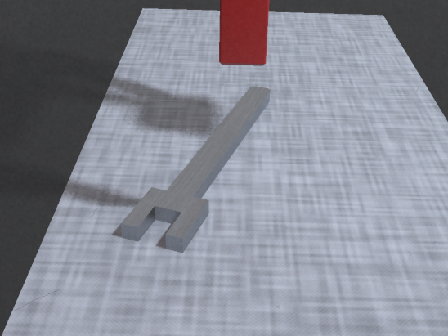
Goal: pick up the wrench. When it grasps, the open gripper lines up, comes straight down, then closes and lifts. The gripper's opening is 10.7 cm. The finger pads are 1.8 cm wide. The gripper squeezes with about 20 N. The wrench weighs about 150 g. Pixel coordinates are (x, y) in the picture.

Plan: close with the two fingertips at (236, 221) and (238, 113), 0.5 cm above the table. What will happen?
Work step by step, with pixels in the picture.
Way in: a finger hits the wrench at (251, 109).
Answer: A finger hits the wrench on the way in.
